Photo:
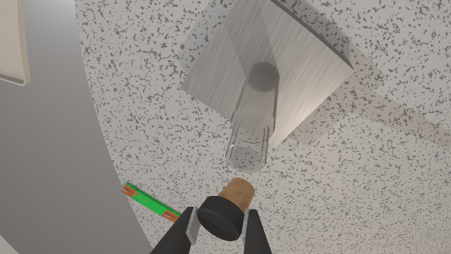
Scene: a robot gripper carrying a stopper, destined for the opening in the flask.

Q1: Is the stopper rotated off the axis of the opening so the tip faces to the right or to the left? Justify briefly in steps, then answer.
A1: Tip at (243, 187)
20 mm back along its center line: (220, 221)
If it were straight, that would be at (236, 224)
The difference has a component of 17.4 px to the left
At about 2.51 px/mm, that's 17.4 / 2.51 = 6.9 mm
Its back end leans asin(6.9 / 20) = 20° that way, so its tip points to the right
=> right
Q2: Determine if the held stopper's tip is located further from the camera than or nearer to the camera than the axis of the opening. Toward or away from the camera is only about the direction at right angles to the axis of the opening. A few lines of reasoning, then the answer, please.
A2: Tip at (243, 187), opening at (245, 159)
Gap along the axis ≈ 12.3 mm
Pushed straight in, it lands at (246, 168)
Its miss has a component of 8.8 px further from the camera
Scale that way ≈ 1.54 px/mm
Offset = 8.8 / 1.54 = 5.7 mm
=> further
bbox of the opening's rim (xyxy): [230, 146, 261, 170]
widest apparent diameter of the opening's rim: 31 px
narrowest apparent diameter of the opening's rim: 23 px
